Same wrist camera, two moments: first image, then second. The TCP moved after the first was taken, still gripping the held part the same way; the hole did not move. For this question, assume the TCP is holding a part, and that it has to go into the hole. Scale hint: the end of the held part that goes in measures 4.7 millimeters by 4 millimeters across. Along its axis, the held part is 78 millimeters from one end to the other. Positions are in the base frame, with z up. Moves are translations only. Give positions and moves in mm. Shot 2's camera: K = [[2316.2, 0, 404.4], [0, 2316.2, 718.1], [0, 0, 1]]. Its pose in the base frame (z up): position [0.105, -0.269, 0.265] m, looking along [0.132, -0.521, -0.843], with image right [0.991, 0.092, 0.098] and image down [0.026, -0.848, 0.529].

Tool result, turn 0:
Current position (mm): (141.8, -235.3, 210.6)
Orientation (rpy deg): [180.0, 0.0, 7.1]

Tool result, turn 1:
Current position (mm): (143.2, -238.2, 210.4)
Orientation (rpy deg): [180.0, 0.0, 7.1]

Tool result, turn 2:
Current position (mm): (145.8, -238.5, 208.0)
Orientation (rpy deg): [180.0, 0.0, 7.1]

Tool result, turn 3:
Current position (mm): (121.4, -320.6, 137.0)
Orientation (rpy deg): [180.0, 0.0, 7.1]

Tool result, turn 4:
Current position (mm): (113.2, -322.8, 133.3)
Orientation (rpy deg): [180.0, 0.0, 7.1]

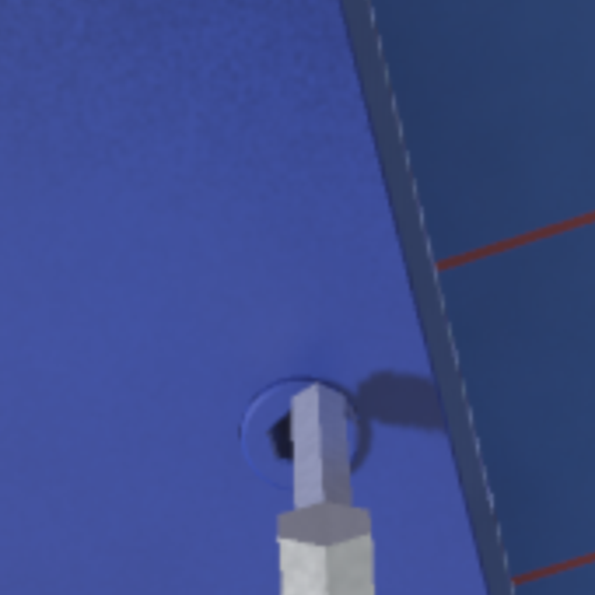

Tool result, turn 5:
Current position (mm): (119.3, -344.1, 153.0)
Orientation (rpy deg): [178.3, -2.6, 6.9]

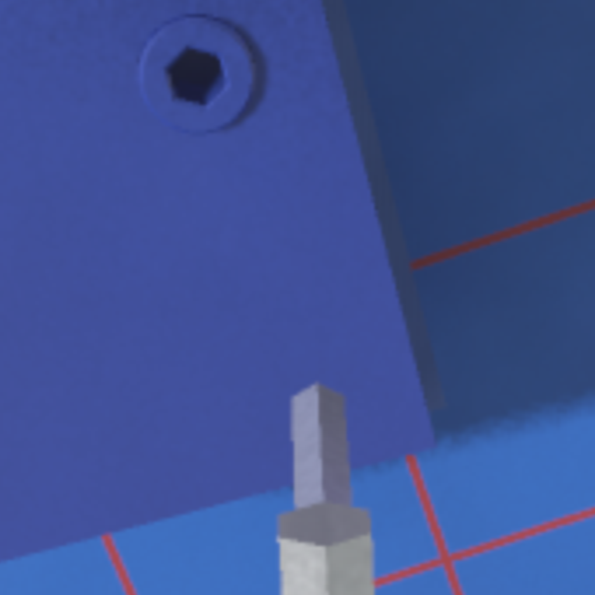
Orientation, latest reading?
[178.3, -2.6, 6.9]
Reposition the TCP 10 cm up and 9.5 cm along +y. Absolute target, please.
(119.3, -249.1, 253.0)
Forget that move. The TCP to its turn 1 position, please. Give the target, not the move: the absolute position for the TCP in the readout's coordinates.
(143.2, -238.2, 210.4)
